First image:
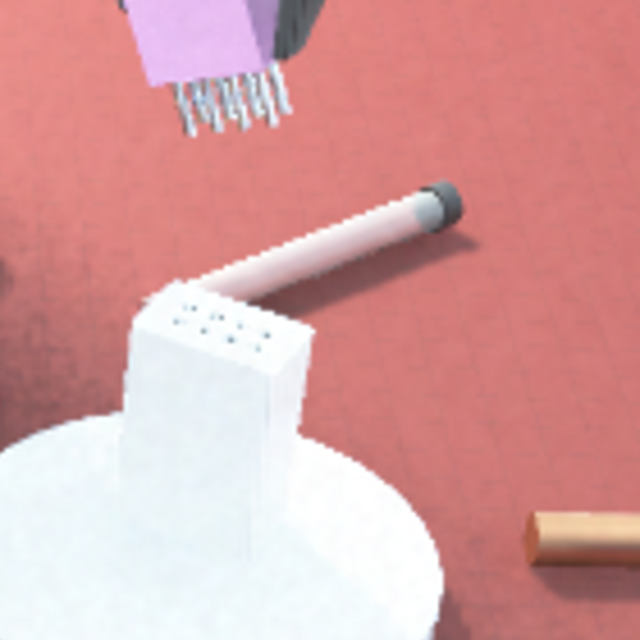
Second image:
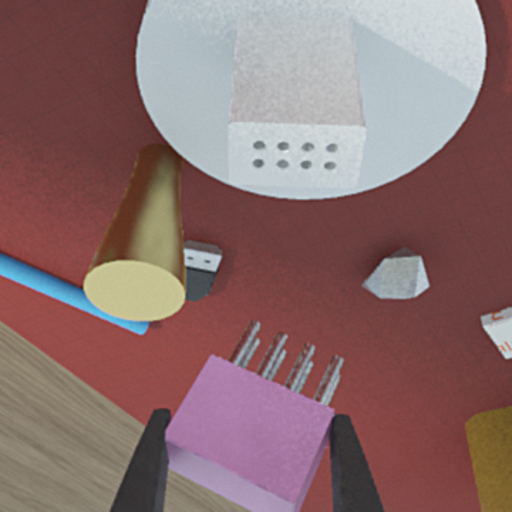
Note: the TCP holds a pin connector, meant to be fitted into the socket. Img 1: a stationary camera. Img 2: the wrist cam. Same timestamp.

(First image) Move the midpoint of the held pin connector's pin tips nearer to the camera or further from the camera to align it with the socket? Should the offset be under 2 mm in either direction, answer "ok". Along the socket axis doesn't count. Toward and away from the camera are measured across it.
Further
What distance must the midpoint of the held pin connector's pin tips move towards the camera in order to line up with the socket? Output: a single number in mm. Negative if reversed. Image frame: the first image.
-5
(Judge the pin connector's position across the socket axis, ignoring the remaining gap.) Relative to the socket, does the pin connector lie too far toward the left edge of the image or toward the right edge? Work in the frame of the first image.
It lies too far toward the left edge.
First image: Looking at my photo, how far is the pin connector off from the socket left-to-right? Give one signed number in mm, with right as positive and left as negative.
-2 mm
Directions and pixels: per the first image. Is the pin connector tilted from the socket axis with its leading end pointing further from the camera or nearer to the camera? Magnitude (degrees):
8 degrees nearer
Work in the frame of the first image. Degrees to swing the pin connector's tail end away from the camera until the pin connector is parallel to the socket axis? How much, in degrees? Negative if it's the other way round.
-8
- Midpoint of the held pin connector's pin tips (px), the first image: (237, 122)
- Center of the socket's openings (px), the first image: (223, 326)
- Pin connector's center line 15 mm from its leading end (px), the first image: (212, 36)
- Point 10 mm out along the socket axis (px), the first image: (229, 277)
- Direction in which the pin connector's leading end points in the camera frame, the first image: [0.29, 0.83, 0.48]
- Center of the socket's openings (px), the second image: (295, 156)
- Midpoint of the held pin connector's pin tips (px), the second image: (295, 349)
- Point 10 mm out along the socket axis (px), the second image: (295, 190)
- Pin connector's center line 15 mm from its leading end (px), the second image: (257, 424)
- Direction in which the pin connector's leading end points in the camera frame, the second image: [0.44, -0.63, 0.64]
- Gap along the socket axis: 42 mm
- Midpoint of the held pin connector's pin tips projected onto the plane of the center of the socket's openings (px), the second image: (293, 176)
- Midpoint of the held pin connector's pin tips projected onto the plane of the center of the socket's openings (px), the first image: (208, 341)
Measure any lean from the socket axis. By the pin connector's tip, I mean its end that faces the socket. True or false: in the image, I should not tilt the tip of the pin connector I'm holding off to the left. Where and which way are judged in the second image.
False
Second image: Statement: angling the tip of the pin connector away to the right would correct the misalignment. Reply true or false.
false
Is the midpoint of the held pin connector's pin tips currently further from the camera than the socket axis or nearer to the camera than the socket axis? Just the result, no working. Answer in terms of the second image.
Further
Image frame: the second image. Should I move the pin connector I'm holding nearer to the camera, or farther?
I should move it nearer.
